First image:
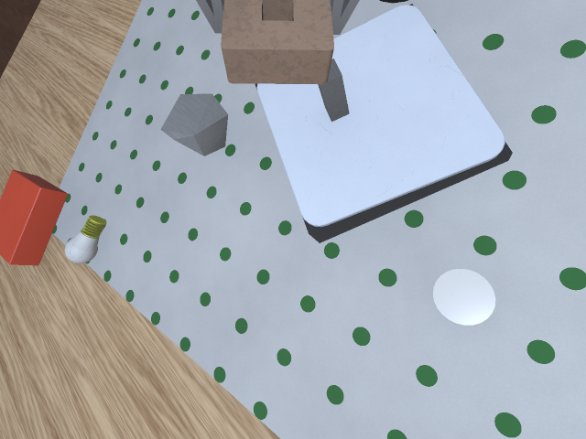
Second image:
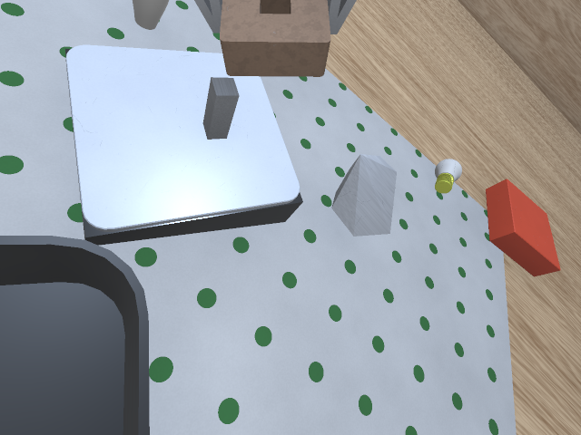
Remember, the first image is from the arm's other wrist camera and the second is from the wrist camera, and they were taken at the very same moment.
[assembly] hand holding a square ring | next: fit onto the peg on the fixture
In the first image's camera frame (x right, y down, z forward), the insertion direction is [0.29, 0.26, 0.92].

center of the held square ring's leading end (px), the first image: (277, 47)
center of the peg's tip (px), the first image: (327, 71)
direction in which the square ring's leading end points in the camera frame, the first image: [-0.03, 0.36, 0.93]
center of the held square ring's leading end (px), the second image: (275, 40)
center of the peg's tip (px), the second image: (225, 86)
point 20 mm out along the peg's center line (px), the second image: (234, 45)
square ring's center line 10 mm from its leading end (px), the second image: (275, 15)
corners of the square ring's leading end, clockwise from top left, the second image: (231, 7), (319, 8), (324, 77), (226, 76)
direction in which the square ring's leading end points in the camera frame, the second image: [-0.03, 0.36, 0.93]
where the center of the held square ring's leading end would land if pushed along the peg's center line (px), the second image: (258, 87)
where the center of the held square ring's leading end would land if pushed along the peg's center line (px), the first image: (294, 87)

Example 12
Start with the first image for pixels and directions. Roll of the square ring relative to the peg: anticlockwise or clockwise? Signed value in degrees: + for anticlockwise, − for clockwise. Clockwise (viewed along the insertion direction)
-17

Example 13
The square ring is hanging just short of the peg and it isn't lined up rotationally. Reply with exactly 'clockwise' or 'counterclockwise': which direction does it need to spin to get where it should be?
counterclockwise

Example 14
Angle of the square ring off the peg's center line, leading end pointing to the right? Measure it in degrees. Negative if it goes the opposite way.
-19

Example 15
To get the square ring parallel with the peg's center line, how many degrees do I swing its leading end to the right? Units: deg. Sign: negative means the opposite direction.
19

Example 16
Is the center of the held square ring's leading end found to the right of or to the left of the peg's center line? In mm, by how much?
left, 15.0 mm

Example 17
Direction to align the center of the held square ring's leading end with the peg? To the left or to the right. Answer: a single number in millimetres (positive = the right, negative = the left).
15.0

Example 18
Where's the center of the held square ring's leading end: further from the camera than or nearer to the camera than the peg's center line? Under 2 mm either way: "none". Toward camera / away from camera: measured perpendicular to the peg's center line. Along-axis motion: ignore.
none

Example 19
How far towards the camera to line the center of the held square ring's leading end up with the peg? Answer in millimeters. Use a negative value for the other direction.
-0.9

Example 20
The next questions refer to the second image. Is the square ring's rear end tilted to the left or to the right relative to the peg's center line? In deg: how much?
left, 17°

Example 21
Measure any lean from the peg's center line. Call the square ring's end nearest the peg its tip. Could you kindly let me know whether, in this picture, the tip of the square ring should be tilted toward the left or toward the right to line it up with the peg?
The tip should be tilted toward the left.
